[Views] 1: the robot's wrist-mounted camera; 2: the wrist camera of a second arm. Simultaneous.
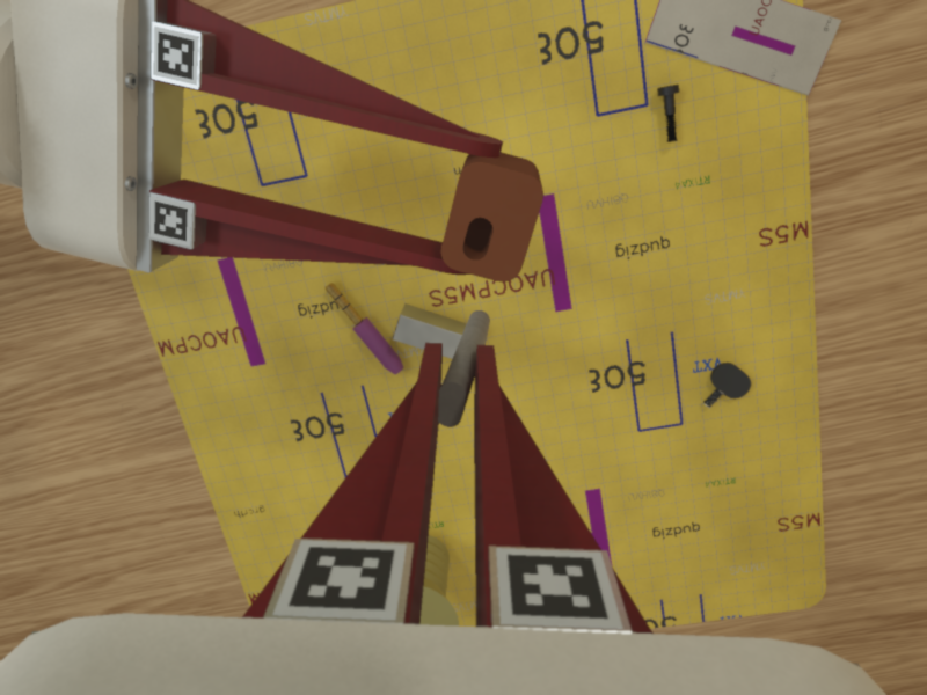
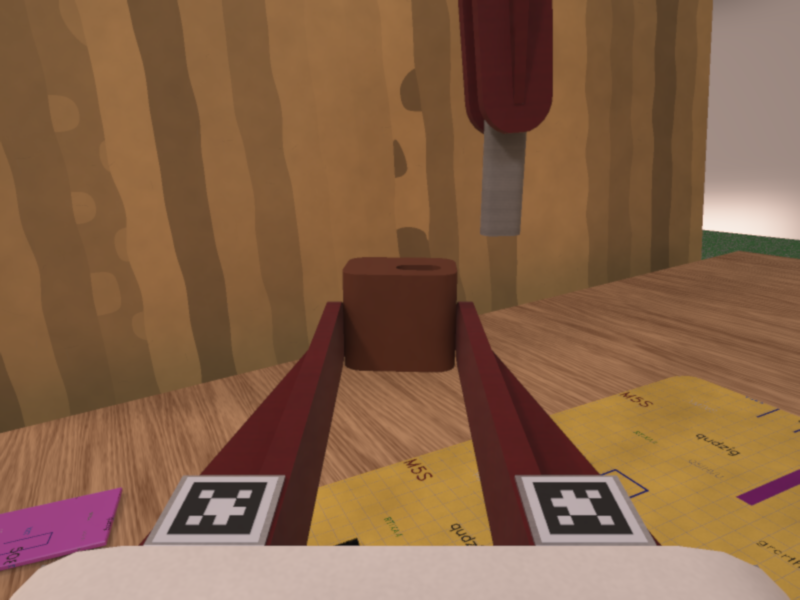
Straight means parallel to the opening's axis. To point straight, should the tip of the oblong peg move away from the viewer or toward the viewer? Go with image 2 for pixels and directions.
toward

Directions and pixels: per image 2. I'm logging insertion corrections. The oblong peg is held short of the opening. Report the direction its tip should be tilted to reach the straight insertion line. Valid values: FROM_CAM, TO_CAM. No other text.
TO_CAM

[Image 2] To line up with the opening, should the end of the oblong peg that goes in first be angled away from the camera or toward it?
toward

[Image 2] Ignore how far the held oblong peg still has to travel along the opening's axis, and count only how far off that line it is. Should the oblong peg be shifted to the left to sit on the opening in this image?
Yes

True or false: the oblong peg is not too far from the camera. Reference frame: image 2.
False
